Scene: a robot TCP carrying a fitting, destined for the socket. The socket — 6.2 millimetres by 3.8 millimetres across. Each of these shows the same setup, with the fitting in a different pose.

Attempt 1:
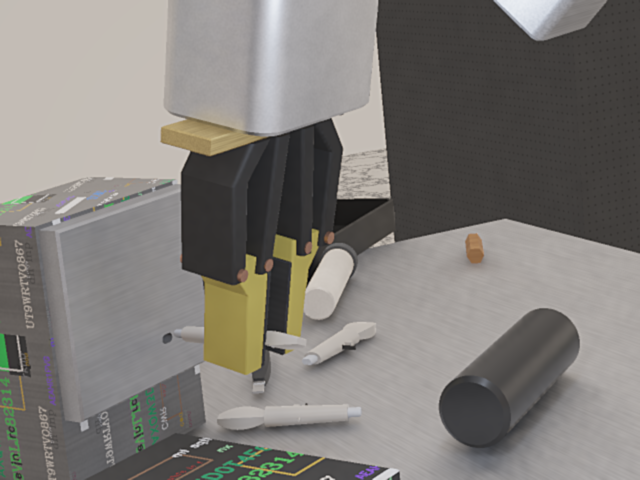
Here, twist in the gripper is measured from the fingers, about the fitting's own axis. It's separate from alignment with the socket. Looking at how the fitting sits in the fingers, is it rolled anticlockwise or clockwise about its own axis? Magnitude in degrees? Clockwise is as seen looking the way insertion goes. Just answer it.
25° clockwise

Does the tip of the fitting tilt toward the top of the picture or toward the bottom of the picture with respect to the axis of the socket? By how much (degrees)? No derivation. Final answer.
1° down
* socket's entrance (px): [167, 338]

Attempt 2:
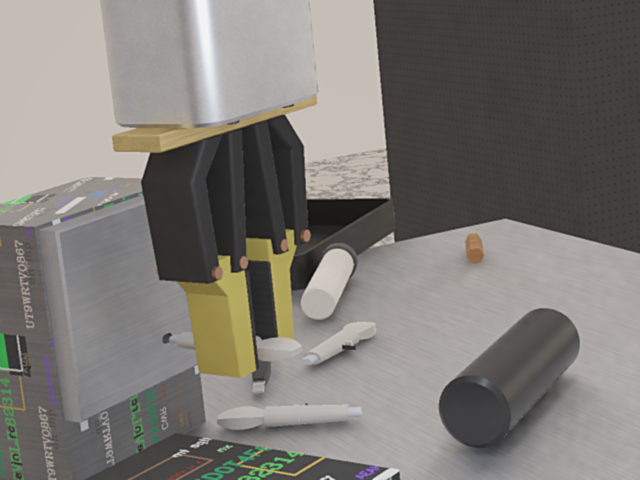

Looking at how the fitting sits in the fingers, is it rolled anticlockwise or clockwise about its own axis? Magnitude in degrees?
0°

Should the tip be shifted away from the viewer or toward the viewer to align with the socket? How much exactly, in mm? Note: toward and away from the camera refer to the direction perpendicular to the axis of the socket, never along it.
0.0 mm

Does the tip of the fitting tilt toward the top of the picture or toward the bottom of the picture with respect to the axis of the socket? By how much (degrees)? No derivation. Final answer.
0°
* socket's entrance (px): [167, 338]

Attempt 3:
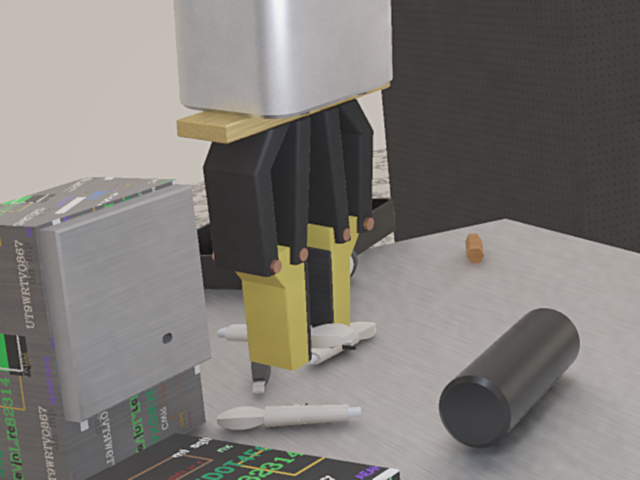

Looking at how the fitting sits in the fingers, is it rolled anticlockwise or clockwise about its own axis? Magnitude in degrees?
0°

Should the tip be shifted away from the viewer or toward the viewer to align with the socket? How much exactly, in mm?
3.6 mm away

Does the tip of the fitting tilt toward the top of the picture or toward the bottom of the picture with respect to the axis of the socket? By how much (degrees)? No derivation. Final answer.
3° down
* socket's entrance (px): [167, 338]

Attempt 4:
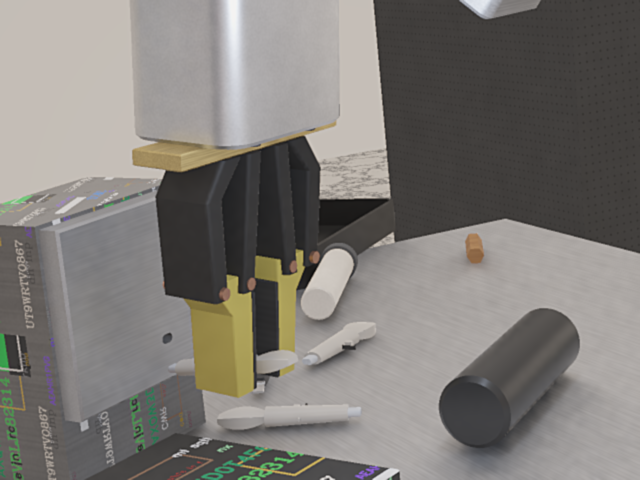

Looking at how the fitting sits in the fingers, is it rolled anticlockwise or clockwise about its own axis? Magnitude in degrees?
0°

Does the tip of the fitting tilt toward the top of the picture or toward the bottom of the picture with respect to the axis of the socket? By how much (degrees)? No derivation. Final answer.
8° down
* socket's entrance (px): [167, 338]

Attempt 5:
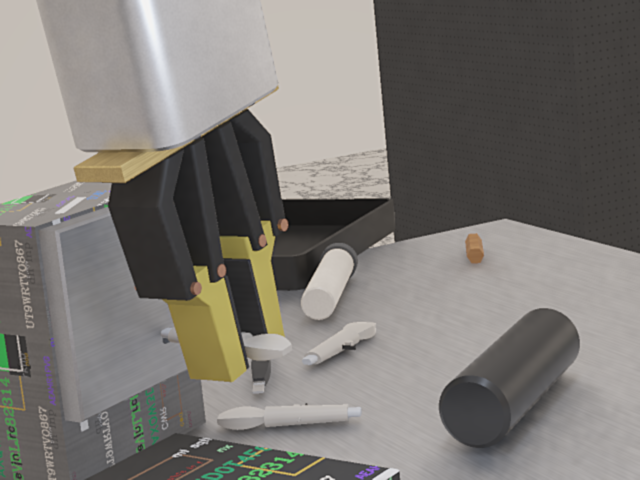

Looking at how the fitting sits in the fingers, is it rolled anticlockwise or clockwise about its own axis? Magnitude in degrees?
4° clockwise

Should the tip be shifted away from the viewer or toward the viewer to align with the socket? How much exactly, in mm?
3.0 mm away

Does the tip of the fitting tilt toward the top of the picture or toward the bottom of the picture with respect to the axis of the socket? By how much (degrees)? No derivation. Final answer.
2° up
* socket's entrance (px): [167, 338]

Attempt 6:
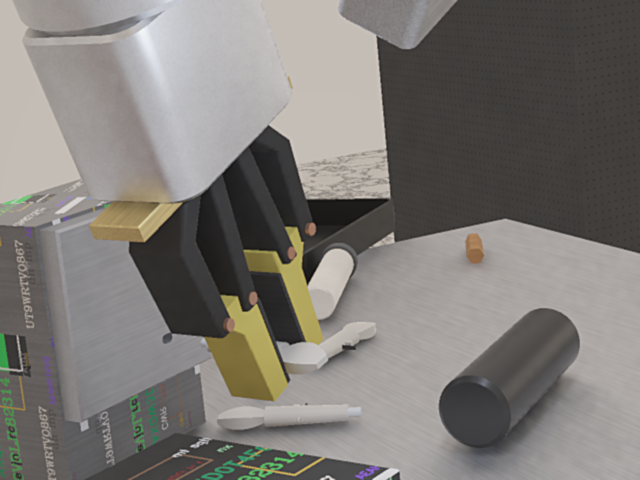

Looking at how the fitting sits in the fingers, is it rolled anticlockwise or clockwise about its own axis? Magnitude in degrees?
5° clockwise

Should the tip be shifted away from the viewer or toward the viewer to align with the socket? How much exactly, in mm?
4.0 mm away

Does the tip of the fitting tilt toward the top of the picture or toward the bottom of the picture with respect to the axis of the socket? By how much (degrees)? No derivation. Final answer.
3° up
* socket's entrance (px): [167, 338]
